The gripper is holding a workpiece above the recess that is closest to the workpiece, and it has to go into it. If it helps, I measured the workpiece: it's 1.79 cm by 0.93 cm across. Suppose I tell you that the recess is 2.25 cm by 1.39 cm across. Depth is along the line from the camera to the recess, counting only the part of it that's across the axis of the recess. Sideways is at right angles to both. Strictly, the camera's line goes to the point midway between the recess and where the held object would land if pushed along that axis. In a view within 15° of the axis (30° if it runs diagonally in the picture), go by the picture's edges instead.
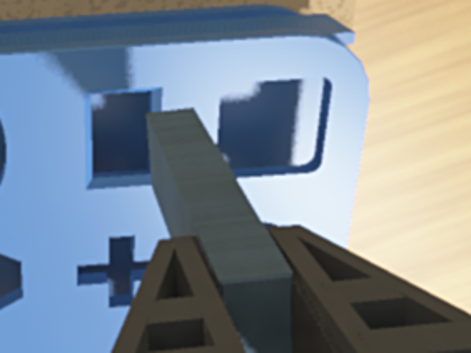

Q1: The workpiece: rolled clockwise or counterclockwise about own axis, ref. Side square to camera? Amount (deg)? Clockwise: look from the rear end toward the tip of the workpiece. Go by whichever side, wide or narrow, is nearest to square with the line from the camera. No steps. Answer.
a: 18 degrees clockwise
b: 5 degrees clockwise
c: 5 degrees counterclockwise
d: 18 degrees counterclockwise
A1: a

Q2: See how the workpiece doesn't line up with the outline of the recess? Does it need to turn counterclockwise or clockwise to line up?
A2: clockwise

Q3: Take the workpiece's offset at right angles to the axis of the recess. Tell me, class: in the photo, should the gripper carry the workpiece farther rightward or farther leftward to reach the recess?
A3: It should carry it farther leftward.

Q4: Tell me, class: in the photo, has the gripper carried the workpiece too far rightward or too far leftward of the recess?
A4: It has carried it too far rightward.

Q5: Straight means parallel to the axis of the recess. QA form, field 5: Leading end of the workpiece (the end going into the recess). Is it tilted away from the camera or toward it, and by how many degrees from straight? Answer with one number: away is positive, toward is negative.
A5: 2°

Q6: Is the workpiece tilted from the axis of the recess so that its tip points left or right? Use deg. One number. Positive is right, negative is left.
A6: 2

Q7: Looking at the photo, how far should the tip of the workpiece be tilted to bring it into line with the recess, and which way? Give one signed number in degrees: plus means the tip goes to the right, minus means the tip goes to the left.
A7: -2°

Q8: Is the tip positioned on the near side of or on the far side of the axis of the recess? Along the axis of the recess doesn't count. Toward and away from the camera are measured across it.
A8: Near side

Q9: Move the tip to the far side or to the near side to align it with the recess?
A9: Far side

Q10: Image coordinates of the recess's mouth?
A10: (123, 139)

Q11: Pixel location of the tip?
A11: (172, 148)

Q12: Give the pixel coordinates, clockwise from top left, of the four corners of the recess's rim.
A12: (92, 98), (154, 94), (152, 178), (93, 183)

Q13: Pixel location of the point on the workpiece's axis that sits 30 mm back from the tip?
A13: (230, 273)

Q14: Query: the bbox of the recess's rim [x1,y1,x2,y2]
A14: [92, 94, 154, 183]

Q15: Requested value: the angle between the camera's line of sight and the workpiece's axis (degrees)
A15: 38 degrees

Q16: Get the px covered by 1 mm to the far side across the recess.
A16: 3.7

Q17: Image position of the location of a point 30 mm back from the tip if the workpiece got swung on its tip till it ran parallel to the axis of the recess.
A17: (239, 276)

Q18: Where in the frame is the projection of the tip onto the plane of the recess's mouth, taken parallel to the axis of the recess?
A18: (152, 110)
